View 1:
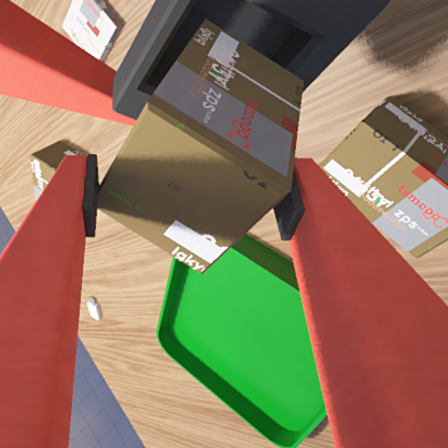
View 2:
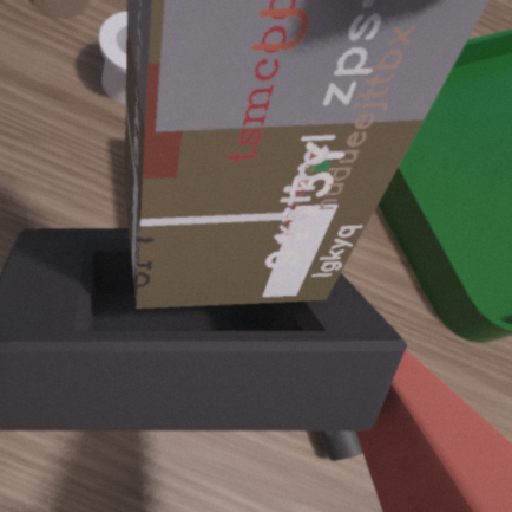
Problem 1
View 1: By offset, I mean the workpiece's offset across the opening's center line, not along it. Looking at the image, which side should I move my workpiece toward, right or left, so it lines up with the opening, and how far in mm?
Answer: Right, 2.3 mm

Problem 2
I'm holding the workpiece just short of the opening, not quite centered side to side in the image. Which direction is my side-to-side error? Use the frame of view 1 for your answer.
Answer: Leftward.

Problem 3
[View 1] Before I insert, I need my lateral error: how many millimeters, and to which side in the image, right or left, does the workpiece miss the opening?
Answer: 2.3 mm, left

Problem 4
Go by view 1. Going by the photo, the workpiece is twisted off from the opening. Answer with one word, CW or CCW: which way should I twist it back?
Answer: CW

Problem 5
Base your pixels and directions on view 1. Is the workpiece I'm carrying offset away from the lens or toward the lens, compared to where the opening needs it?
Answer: It's offset away from the lens.

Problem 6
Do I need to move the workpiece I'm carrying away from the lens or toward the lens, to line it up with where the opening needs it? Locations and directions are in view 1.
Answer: I need to move it toward the lens.

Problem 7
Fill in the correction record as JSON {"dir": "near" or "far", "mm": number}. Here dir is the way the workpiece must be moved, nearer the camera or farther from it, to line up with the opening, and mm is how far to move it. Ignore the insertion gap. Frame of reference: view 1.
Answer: {"dir": "near", "mm": 5.3}

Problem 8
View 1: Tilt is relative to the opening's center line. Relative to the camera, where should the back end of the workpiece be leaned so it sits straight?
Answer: Away from the camera

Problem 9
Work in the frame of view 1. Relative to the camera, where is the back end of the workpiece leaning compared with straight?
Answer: Toward the camera

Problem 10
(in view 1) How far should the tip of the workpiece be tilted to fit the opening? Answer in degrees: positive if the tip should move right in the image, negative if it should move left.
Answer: -14°

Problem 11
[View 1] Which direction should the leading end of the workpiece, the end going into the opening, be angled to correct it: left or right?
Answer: left

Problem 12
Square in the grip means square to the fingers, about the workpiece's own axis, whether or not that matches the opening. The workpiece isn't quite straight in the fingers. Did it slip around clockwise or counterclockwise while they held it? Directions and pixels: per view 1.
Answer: It slipped around clockwise, 25 degrees.
